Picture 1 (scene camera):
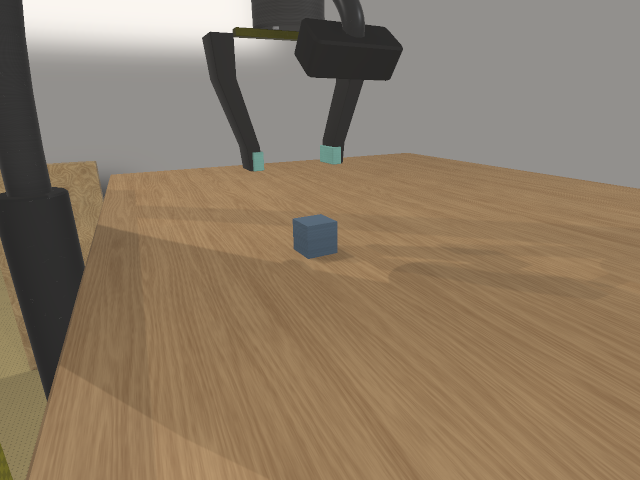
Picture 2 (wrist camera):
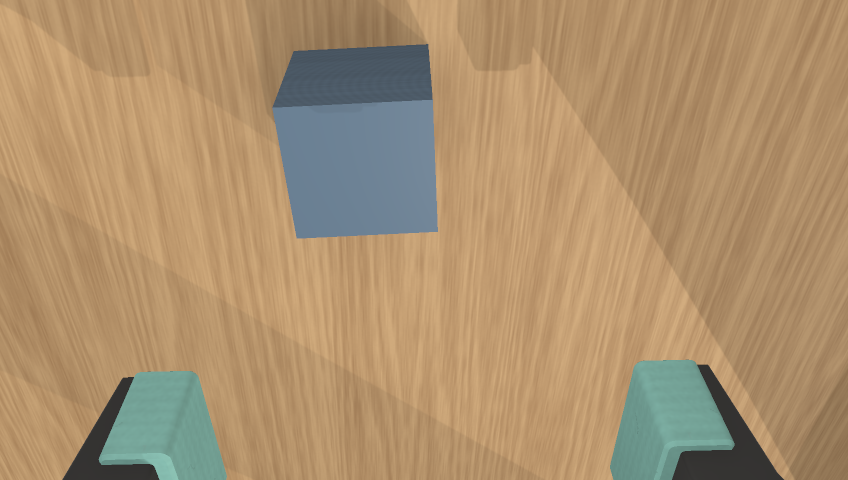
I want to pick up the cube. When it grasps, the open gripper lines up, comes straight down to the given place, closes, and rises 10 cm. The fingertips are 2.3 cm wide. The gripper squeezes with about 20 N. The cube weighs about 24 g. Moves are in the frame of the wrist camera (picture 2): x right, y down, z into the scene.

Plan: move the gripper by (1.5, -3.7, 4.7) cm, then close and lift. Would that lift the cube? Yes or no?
No
